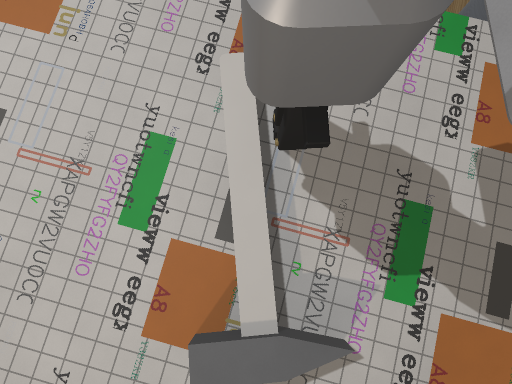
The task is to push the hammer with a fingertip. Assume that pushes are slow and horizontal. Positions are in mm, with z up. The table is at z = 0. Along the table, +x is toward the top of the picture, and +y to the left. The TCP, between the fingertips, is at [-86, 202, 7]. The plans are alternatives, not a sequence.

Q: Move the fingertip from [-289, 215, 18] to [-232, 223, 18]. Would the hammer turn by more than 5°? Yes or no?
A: No

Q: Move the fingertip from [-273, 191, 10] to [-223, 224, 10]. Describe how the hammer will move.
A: It slides along with almost no turn.

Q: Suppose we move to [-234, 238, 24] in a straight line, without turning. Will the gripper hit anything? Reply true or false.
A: true

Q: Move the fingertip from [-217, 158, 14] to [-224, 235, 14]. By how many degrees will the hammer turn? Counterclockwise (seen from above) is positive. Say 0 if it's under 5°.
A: 0

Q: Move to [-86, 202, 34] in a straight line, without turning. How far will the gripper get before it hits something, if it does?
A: All the way

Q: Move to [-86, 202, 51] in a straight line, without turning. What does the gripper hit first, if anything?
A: Nothing
